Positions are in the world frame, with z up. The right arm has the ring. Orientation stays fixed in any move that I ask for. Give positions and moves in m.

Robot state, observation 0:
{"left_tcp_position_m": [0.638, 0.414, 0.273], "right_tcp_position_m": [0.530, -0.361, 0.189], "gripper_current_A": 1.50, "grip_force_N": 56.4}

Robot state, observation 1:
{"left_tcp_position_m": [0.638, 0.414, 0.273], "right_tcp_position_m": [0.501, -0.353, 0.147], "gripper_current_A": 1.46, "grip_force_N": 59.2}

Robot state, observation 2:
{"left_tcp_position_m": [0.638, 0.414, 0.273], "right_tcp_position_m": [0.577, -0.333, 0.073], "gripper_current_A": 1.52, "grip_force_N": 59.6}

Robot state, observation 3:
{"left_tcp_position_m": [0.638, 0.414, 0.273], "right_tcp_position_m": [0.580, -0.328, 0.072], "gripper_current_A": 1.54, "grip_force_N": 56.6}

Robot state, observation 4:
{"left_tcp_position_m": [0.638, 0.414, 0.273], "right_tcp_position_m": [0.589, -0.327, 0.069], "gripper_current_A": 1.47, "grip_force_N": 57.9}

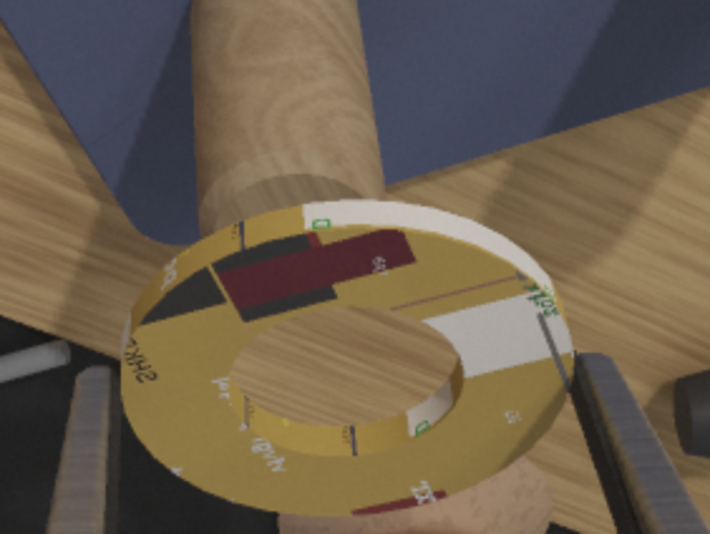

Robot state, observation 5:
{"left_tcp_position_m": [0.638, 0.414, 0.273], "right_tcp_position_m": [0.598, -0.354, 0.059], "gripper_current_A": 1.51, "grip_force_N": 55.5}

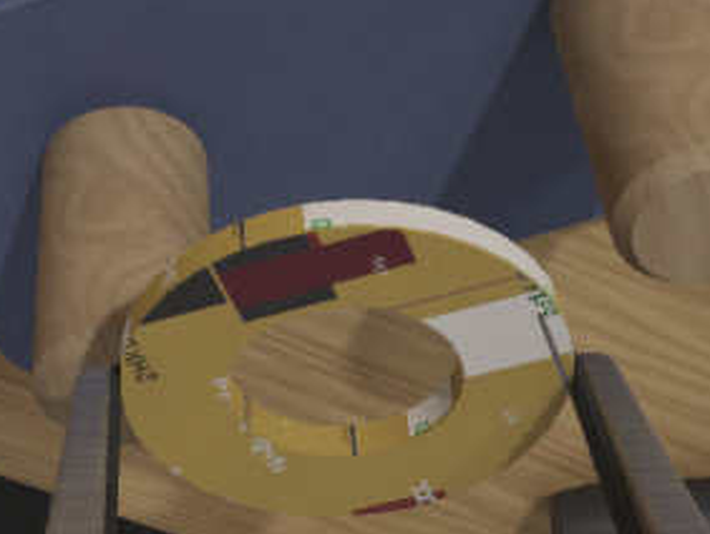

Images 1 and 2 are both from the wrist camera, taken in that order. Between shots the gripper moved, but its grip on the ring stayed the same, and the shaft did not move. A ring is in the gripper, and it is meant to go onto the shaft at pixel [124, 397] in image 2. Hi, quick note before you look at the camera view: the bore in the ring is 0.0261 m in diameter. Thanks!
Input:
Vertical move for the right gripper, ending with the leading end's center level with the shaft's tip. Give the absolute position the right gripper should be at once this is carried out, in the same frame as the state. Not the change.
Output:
[0.598, -0.354, 0.049]
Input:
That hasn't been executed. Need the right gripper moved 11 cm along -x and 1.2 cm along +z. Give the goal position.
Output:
[0.488, -0.354, 0.071]
